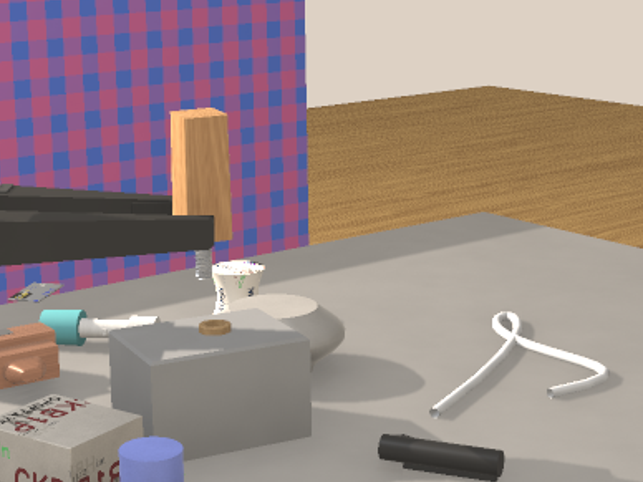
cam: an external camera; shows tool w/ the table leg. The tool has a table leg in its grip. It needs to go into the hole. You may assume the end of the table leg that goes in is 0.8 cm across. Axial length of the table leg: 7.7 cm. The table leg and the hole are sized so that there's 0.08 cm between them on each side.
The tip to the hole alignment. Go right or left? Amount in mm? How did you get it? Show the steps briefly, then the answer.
Tip at (204, 277), hole at (214, 323)
Gap along the axis ≈ 21.3 mm
Pushed straight in, it lands at (205, 321)
Its miss has a component of 9.3 px left
Scale that way ≈ 2.16 px/mm
Offset = 9.3 / 2.16 = 4.3 mm
Answer: right, 4.3 mm

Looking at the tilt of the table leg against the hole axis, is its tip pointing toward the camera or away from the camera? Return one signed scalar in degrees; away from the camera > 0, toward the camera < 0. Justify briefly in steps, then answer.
If it were straight, the table leg would be seen about 75° from end-on
It's seen about 73° from end-on
Its rear end leans 75 - 73 = 2° toward the camera, so its tip points away from the camera
Answer: 2

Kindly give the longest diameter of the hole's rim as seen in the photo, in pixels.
21 px

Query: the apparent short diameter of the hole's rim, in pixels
6 px

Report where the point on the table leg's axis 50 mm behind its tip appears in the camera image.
(200, 172)

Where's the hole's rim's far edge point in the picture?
(214, 320)

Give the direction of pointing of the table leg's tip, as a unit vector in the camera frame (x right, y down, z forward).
[0.02, 0.97, 0.23]

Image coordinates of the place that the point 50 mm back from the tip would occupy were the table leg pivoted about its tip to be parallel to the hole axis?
(200, 171)
